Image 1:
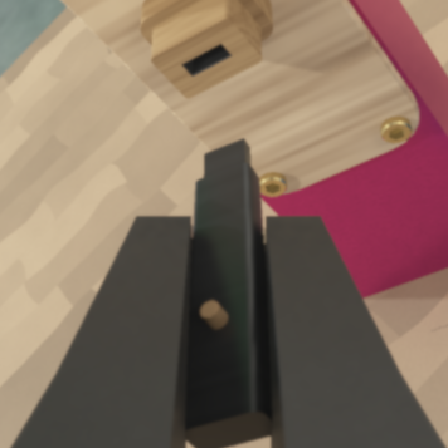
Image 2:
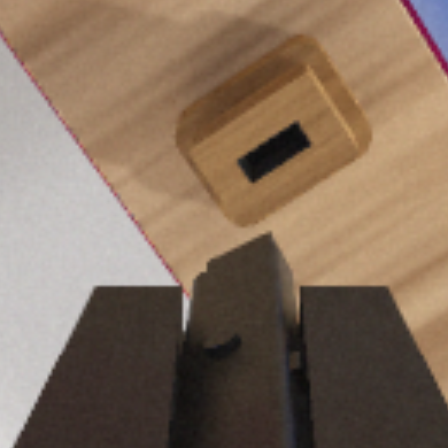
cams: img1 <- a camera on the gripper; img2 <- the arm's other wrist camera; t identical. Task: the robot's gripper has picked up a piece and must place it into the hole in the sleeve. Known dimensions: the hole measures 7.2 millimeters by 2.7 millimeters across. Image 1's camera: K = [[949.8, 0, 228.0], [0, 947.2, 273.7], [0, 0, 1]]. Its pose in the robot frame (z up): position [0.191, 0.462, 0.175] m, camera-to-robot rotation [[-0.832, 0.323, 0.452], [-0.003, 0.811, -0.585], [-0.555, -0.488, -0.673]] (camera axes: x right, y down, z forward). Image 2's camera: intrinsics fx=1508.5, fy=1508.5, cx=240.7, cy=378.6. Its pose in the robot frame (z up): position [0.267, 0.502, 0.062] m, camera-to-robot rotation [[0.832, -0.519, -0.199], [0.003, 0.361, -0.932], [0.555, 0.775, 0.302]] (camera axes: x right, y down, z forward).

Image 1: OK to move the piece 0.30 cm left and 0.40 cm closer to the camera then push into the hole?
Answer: No. That move goes the wrong way. Swing the piece's tail end 4 degrees farther from the camera, pivoting on its tip. Twist it 6 degrees counterclockwise, as seen from its tail end. Shift the piece 0.30 cm left and 0.40 cm farther from the camera. Then slide it straight in.

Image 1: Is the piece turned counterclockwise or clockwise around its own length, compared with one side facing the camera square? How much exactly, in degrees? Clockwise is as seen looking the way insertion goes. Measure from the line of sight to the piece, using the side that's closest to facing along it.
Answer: Counterclockwise, 27 degrees

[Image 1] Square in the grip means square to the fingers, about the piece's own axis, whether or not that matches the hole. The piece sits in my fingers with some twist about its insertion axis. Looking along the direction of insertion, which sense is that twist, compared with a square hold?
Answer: Counterclockwise
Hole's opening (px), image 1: [206, 60]
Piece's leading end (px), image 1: [227, 149]
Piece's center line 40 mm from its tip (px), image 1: [229, 390]
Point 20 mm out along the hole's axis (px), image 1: [206, 153]
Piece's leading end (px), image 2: [243, 253]
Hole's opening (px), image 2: [274, 152]
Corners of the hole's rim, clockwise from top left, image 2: [238, 161], [296, 123], [310, 144], [252, 181]
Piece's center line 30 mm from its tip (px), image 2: [240, 401]
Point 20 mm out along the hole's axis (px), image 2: [276, 202]
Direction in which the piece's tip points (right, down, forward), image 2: [0.01, -0.43, 0.90]
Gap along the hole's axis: 2.31 cm
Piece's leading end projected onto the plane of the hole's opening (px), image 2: [245, 189]
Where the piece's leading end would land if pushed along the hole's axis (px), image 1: [225, 40]
